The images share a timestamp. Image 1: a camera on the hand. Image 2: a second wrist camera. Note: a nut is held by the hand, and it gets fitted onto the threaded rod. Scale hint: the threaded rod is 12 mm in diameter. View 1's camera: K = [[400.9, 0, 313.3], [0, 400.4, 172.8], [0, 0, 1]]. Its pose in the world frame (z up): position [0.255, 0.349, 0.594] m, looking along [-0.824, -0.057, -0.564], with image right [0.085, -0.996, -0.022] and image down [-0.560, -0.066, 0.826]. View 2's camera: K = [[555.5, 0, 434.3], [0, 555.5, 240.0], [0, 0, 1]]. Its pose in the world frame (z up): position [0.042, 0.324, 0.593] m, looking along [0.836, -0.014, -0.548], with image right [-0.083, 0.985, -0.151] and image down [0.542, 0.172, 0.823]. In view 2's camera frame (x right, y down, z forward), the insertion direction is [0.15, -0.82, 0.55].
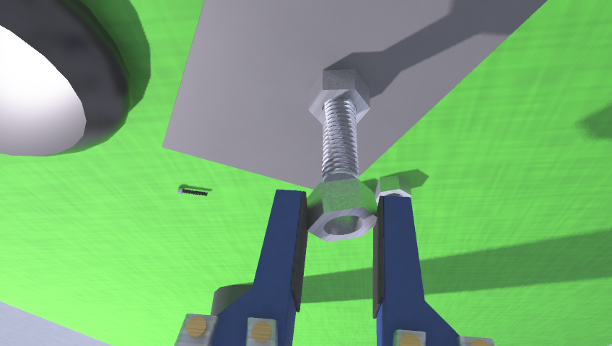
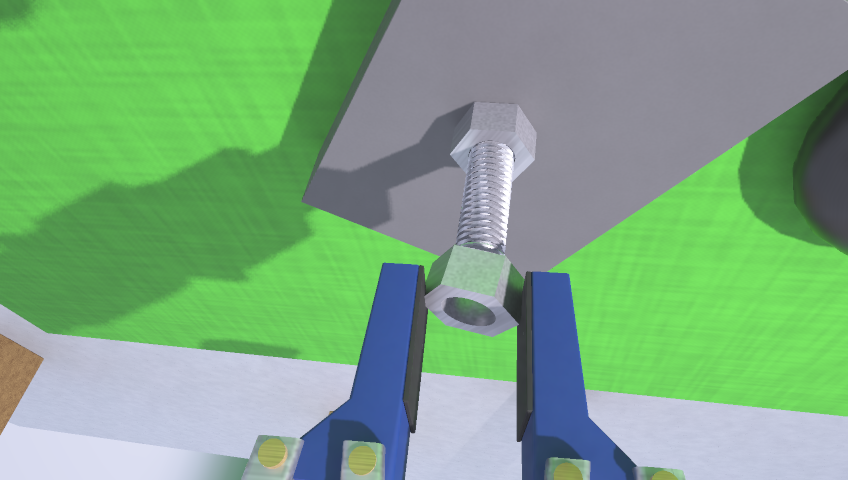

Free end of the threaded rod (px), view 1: [340, 182]
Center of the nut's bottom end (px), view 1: [338, 196]
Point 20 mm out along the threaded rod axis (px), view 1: [341, 240]
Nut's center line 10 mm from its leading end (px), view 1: [343, 225]
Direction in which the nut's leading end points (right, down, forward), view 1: [-0.12, -0.81, 0.57]
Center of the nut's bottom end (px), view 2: [480, 272]
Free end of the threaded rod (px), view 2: [478, 258]
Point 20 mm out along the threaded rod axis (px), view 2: [468, 338]
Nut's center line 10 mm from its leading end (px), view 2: [468, 311]
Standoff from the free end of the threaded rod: 4.5 mm
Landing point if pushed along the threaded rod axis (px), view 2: [482, 255]
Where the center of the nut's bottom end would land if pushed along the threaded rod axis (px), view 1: [338, 184]
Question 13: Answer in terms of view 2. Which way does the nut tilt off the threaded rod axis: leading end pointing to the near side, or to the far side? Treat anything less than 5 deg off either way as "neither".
neither
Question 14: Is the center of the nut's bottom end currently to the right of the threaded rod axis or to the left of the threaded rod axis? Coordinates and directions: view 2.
Right
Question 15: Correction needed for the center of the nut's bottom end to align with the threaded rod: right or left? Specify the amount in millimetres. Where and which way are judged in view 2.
Left, 0.7 mm
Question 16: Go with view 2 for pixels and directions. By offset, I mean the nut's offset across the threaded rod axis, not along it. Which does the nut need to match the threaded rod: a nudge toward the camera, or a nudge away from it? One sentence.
It needs a nudge away from the camera.
